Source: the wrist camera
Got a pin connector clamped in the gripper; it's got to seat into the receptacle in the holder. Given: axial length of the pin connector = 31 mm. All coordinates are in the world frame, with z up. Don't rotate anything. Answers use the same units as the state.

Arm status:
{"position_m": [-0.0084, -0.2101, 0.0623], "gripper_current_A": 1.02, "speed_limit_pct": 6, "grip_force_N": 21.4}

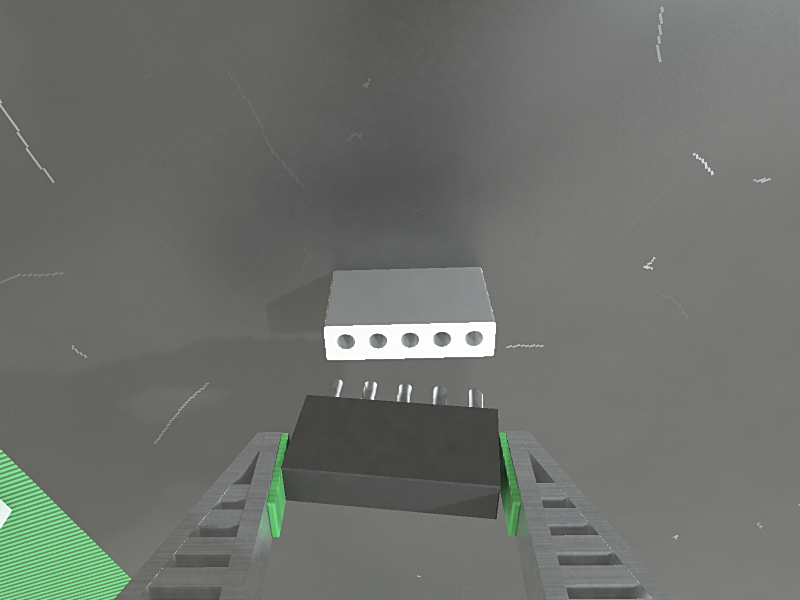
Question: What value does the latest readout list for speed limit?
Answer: 6%

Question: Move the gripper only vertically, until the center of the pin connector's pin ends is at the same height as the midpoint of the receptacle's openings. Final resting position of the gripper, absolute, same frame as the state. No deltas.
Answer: [-0.0084, -0.2101, 0.0468]
